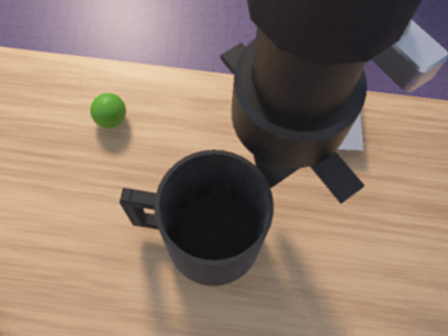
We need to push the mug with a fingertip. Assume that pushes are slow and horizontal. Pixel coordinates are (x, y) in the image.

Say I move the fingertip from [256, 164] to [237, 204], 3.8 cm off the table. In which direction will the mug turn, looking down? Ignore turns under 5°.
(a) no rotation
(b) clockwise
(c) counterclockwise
b
